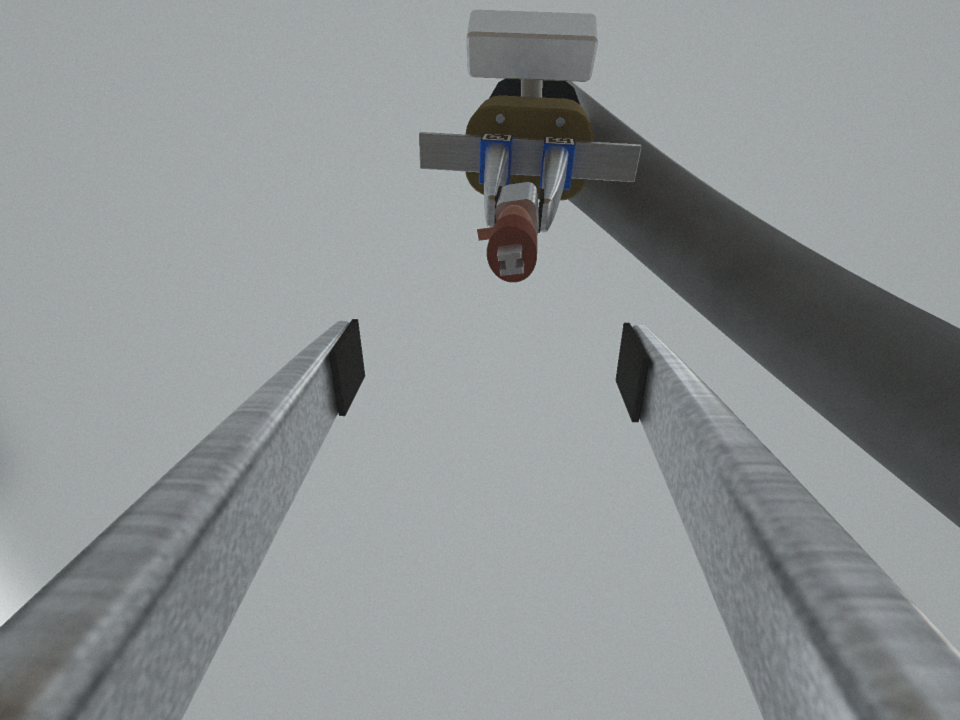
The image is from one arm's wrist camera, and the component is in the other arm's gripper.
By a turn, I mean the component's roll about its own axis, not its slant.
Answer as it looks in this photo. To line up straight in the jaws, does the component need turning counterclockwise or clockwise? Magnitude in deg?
Clockwise, 12°

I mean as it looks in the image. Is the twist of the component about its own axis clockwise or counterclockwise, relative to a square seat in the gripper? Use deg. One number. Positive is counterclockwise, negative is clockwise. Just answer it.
+12

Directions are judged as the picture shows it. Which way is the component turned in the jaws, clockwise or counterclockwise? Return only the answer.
Counterclockwise
